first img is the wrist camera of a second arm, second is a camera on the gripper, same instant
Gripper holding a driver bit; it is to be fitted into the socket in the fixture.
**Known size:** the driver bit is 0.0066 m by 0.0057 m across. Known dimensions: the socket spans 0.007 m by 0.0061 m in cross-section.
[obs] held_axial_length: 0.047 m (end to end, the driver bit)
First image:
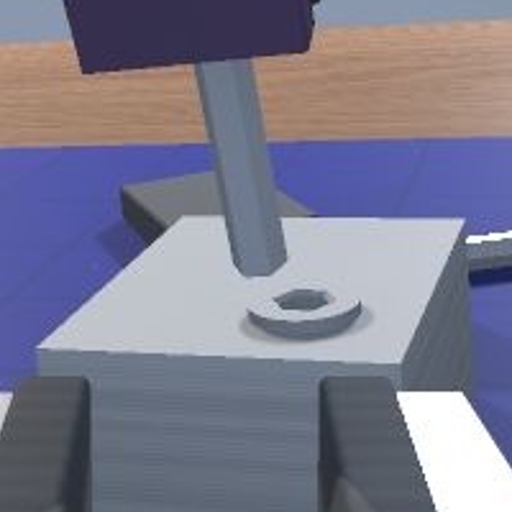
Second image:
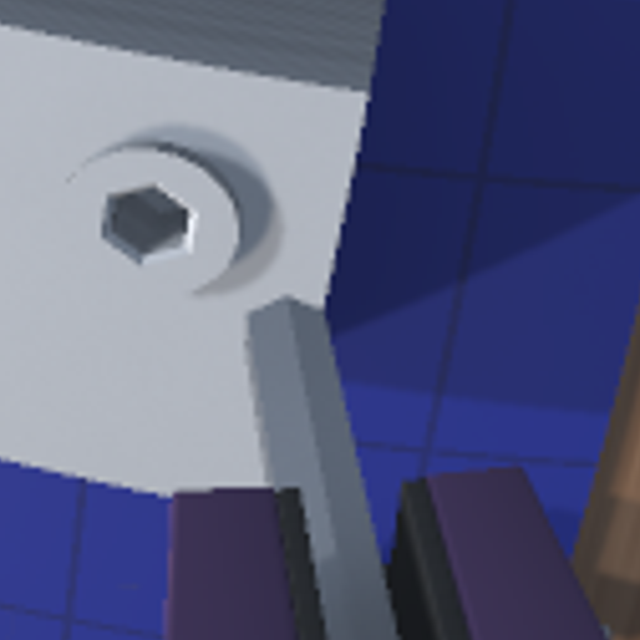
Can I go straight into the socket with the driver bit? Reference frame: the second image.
No. Tilt the driver bit's back end 14 degrees left, pivoting on its tip. Twist it 7 degrees clockwise, as seen from its back end. Shift the driver bit 12.3 mm left. Then slide it straight in.
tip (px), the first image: (261, 265)
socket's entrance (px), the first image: (303, 299)
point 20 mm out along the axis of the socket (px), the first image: (291, 145)
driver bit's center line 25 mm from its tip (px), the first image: (224, 71)
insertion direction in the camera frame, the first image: [0.09, 0.98, 0.16]
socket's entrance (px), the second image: (148, 225)
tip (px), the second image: (283, 325)
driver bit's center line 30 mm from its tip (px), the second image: (335, 600)
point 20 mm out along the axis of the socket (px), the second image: (91, 362)
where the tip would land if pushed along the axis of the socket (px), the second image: (297, 266)
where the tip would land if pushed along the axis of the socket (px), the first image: (267, 336)
